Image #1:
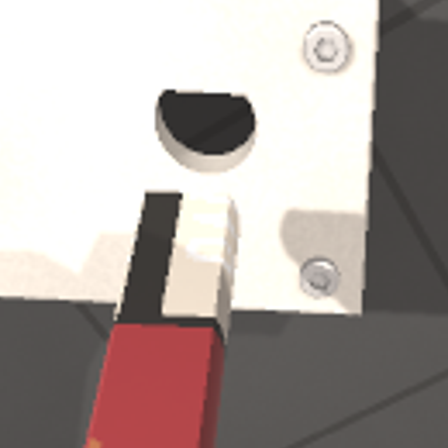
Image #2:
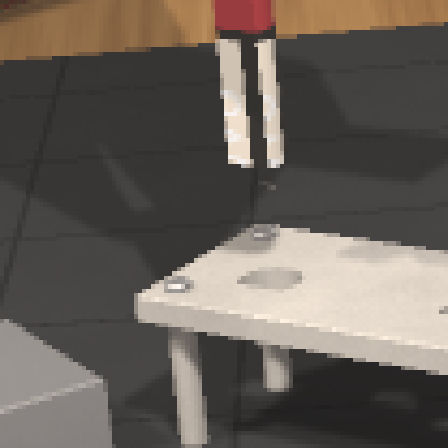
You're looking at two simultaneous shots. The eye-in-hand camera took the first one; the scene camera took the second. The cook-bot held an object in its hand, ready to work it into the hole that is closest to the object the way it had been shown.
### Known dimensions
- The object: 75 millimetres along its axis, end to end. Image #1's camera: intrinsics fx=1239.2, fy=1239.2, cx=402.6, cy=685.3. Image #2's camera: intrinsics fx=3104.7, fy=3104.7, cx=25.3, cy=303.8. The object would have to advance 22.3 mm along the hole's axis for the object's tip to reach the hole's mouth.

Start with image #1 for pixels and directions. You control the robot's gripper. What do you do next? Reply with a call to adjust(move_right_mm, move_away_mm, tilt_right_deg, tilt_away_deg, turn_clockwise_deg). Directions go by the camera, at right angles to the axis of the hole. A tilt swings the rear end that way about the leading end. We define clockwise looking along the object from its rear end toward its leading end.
adjust(0.0, 0.0, 0, 0, 0)

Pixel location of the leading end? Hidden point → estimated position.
(189, 220)

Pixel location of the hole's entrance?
(205, 124)

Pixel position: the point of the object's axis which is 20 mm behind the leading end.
(171, 327)

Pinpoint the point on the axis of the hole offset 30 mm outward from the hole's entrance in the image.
(183, 258)

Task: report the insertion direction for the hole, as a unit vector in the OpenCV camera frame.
[-0.03, -0.74, 0.67]

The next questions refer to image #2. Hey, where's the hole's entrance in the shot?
(270, 280)

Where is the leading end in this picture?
(258, 160)

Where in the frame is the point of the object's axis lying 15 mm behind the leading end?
(250, 78)

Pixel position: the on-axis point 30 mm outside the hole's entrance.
(254, 118)

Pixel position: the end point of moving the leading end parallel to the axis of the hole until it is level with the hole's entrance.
(270, 280)

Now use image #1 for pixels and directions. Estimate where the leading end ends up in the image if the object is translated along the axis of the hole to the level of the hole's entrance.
(205, 124)
